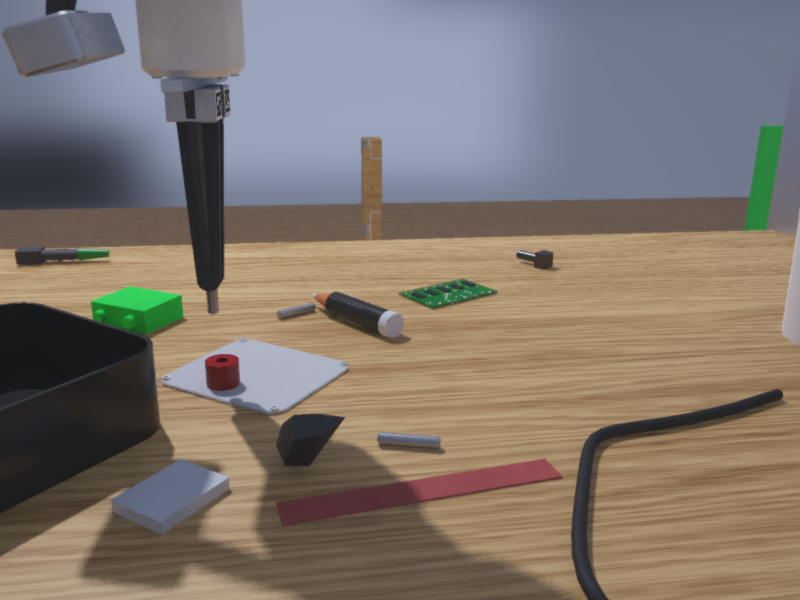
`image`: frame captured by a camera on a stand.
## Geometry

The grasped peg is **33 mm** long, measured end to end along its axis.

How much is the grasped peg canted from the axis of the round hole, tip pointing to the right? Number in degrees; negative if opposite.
0
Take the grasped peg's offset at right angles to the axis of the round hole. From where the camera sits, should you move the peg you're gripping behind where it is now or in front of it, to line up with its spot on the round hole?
In front
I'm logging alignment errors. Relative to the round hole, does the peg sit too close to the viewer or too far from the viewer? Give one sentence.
It sits too far from the viewer.
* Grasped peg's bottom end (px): [213, 313]
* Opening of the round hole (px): [221, 360]
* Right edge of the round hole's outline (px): [227, 359]
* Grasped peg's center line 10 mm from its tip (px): [212, 297]
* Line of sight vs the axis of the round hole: 67°
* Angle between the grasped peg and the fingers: 0°
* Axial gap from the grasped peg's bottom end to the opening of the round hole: 29 mm
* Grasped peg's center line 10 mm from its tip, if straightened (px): [212, 297]
